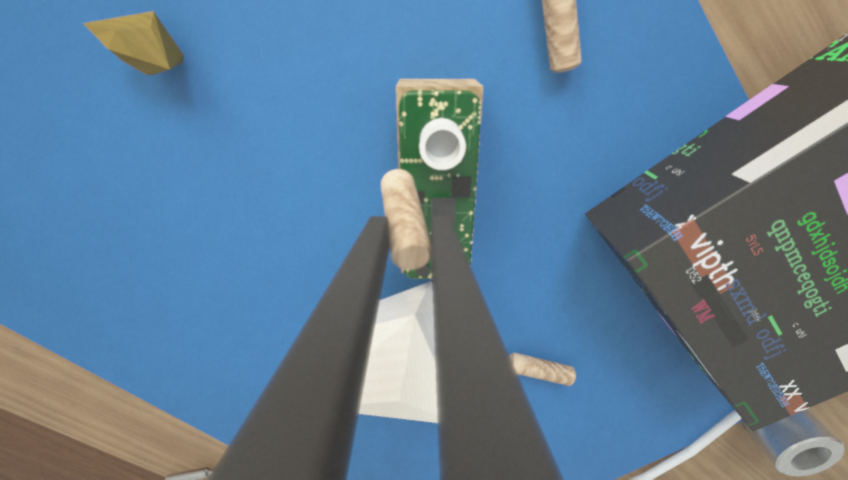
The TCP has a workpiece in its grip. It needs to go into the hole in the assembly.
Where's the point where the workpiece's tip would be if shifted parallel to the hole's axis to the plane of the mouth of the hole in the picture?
(397, 181)
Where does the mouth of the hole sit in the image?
(442, 147)
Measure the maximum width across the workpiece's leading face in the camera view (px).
25 px
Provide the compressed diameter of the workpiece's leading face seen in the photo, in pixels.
22 px
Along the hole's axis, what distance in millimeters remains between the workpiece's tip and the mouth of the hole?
Unclear from nearly end-on: about 0 to 3 mm. A look from the side would settle it.
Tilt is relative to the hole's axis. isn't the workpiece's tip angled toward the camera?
yes
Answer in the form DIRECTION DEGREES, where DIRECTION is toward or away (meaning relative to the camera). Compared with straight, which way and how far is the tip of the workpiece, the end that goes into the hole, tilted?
toward 11
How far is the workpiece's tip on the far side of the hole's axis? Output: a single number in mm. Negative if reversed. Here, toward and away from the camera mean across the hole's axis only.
+13
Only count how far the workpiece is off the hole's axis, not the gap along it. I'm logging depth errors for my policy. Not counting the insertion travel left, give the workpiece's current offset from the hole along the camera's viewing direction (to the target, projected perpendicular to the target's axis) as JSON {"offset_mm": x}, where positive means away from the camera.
{"offset_mm": 13}
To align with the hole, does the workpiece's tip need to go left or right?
right
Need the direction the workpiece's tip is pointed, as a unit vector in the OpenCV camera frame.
[-0.16, -0.63, 0.76]
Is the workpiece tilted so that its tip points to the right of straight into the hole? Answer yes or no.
no
